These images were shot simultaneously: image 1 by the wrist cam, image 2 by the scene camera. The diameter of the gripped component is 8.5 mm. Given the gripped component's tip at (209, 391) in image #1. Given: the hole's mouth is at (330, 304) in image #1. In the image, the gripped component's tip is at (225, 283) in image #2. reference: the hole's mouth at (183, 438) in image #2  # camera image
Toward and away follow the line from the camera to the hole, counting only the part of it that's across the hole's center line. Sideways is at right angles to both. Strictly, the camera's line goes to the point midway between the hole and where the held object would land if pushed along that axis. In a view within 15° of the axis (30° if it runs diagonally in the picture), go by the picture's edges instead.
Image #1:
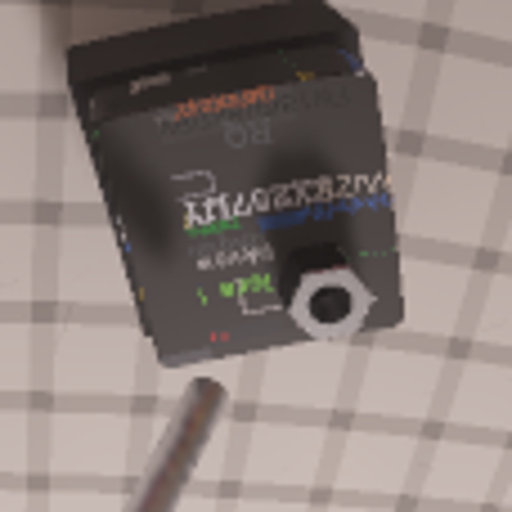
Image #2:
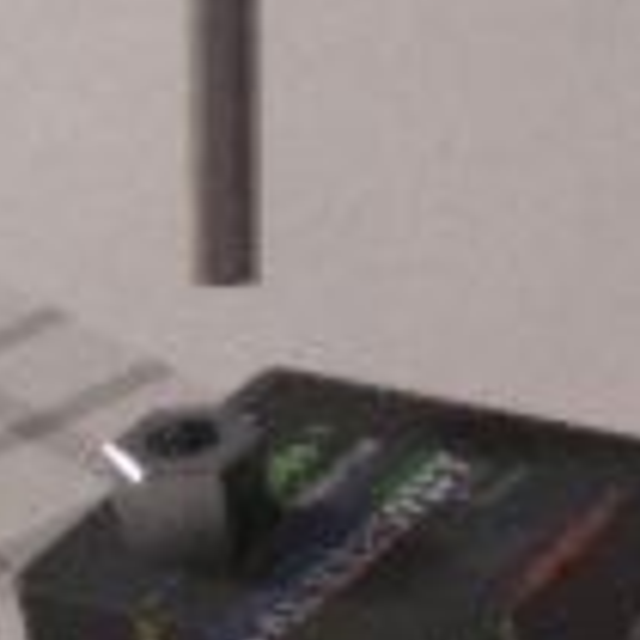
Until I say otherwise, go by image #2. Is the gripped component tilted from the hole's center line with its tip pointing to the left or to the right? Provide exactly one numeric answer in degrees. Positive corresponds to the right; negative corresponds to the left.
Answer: -9
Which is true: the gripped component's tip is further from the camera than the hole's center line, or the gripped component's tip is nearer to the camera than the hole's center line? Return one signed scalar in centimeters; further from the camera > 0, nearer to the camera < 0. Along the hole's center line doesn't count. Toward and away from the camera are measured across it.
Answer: 2.77
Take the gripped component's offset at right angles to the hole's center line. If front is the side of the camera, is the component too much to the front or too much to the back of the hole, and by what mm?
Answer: Too much to the back, 27.7 mm.
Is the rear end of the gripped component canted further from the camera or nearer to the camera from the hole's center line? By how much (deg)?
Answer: 32 degrees further
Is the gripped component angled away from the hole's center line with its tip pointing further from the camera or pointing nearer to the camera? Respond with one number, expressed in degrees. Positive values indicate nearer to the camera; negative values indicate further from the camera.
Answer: 32
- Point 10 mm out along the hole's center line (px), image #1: (342, 330)
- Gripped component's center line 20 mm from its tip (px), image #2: (224, 105)
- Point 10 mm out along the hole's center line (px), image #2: (169, 355)
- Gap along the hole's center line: 0.37 cm
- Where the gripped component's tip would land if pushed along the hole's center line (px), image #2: (229, 312)
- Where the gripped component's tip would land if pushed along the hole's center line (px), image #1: (206, 381)
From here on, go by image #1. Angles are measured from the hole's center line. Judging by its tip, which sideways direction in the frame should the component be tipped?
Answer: Left
